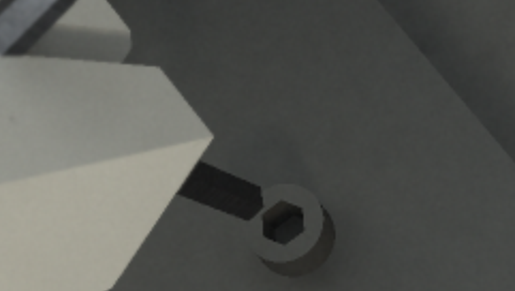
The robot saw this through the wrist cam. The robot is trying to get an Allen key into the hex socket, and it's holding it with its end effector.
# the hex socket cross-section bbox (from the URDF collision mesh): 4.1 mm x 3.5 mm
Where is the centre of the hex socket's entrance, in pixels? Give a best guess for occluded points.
(282,222)
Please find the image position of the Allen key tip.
(246,201)
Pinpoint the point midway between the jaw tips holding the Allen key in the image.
(107,126)
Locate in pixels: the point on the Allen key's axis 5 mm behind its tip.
(220,190)
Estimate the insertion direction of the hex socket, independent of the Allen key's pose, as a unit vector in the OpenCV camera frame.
[0.34, 0.37, 0.87]
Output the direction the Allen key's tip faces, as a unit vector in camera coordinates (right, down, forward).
[0.48, 0.21, 0.85]
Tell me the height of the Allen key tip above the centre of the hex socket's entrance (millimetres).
7.5 mm
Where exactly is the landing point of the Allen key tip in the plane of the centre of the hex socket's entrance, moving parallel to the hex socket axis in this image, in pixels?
(271,231)
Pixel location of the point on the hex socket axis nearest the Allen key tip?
(258,192)
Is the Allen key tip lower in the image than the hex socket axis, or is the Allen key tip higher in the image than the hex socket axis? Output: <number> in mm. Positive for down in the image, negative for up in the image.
0.6
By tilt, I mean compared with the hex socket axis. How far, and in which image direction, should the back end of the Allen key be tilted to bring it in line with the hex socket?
9° to the right
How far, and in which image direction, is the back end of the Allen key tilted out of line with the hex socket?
9° to the left
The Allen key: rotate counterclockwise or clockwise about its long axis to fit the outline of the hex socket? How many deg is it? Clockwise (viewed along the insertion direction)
Clockwise, 2°
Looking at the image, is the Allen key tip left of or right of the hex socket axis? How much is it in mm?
Left, 1.0 mm
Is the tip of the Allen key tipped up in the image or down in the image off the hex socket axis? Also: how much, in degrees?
Up, 8°
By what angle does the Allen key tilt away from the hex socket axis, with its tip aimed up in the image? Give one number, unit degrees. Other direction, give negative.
8
